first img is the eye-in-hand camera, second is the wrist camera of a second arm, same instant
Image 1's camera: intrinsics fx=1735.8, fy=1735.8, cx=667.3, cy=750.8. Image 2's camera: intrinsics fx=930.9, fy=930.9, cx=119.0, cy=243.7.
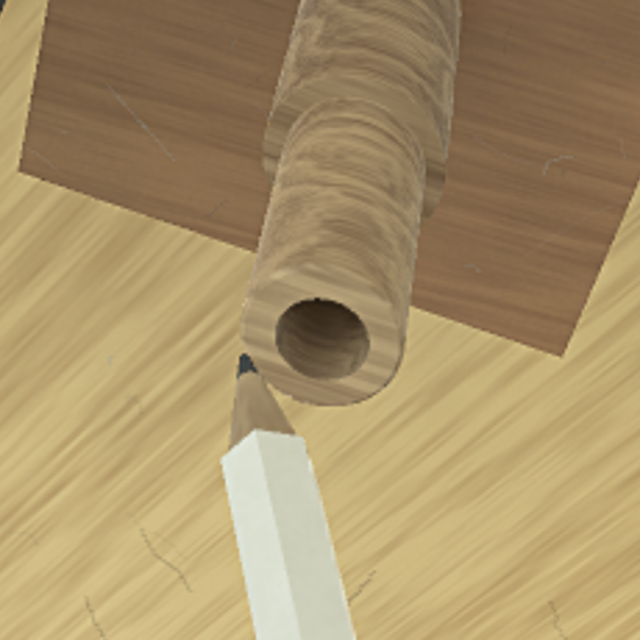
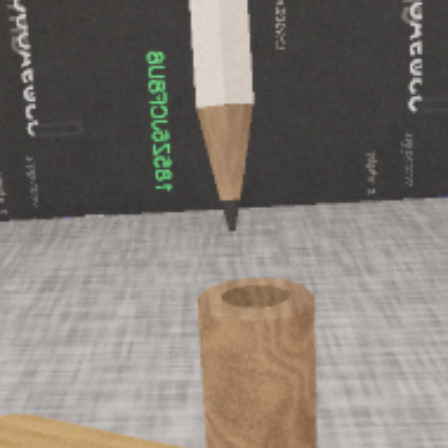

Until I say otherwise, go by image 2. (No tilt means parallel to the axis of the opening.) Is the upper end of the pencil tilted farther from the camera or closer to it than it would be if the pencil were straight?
farther
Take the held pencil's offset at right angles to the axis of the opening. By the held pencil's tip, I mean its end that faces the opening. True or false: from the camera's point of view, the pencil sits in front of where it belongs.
True
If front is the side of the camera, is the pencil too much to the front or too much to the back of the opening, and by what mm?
Too much to the front, 6 mm.
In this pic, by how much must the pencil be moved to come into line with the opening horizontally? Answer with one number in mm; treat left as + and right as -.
-2 mm
